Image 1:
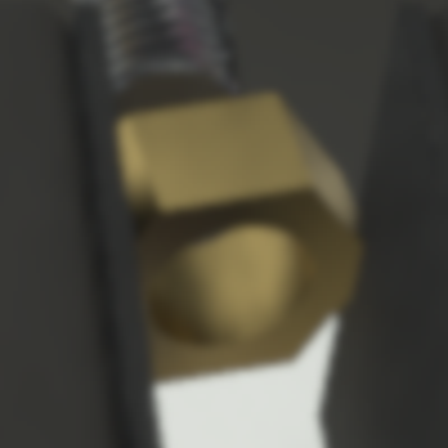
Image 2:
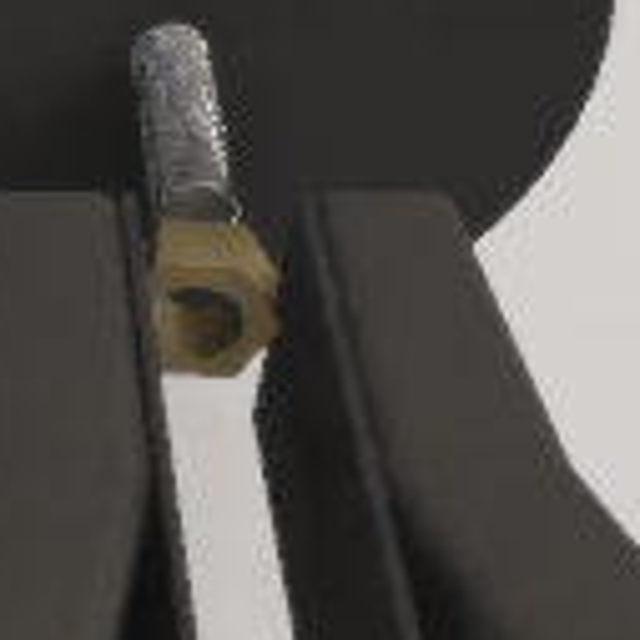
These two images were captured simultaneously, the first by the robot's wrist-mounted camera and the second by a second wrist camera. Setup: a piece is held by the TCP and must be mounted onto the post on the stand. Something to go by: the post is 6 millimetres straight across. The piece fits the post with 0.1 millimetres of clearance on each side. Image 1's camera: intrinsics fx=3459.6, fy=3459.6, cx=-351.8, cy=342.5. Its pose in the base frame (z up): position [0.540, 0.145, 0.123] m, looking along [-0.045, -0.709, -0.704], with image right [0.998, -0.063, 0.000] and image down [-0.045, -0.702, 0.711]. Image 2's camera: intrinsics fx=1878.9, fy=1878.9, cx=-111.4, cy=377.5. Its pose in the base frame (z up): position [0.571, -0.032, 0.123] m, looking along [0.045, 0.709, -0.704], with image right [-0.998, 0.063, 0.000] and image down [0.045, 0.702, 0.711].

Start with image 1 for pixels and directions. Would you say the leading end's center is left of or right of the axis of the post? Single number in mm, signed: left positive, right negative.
-0.5

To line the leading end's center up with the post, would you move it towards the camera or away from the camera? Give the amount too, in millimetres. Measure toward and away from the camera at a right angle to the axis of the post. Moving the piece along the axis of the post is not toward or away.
Away, 0.9 mm

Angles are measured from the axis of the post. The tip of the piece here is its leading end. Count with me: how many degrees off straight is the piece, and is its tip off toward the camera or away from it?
4 degrees, toward the camera.

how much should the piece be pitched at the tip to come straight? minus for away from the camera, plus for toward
-4°

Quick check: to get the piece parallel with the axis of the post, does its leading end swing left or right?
Right

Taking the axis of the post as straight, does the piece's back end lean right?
Yes
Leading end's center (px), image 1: (193, 191)
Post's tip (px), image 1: (169, 122)
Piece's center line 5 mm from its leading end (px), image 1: (229, 286)
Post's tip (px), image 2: (197, 216)
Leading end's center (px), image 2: (199, 274)
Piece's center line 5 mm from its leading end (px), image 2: (196, 321)
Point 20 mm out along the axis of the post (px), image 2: (234, 425)
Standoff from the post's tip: 4.9 mm
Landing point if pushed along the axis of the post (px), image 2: (191, 227)
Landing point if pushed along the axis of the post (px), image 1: (179, 104)
